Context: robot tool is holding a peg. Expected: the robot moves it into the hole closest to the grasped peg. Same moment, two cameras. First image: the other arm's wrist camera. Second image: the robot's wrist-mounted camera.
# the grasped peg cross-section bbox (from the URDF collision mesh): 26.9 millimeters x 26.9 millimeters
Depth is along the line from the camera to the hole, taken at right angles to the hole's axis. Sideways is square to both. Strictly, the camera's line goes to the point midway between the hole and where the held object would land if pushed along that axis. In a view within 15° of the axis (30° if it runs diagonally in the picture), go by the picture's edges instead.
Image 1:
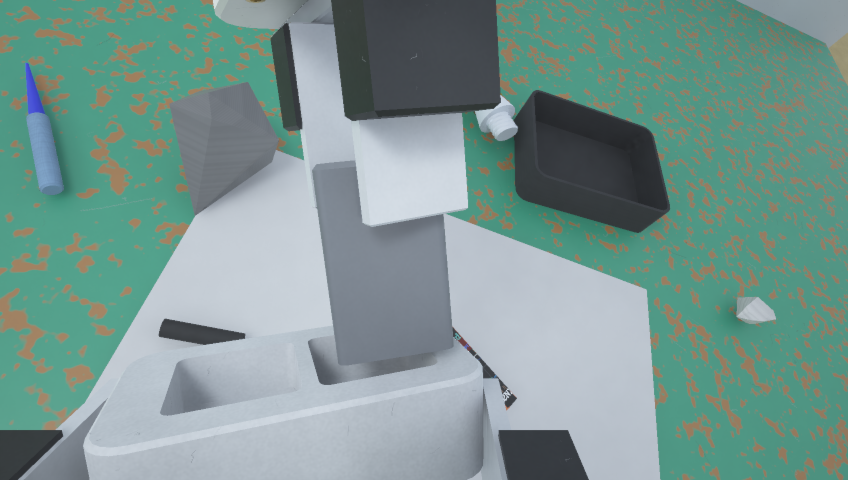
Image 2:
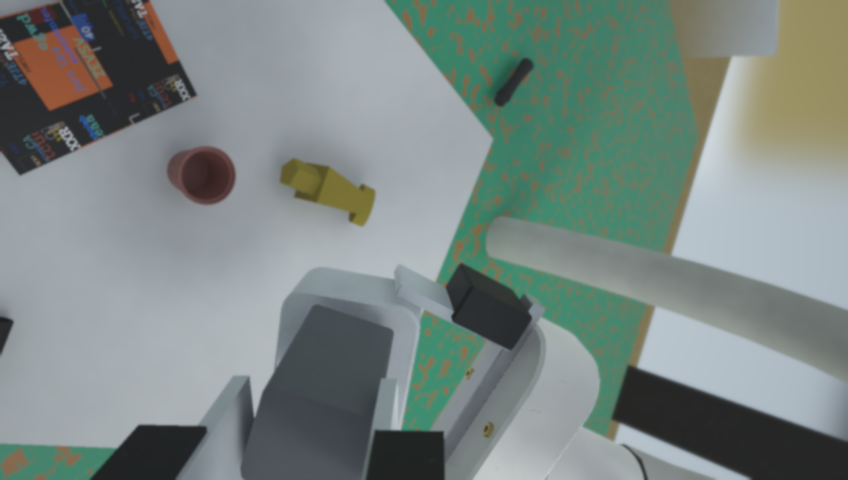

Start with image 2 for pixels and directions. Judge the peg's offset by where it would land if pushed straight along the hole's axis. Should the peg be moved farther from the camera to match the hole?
Yes
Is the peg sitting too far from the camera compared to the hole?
No
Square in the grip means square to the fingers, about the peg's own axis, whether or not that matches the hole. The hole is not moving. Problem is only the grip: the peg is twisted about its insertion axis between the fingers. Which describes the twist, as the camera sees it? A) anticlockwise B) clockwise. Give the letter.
B
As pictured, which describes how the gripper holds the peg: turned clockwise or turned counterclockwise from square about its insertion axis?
It's held turned clockwise from square.
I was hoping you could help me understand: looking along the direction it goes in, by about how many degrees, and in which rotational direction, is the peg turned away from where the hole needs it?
9° clockwise
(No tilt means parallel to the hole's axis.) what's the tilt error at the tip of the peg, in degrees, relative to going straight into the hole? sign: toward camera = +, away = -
+3°
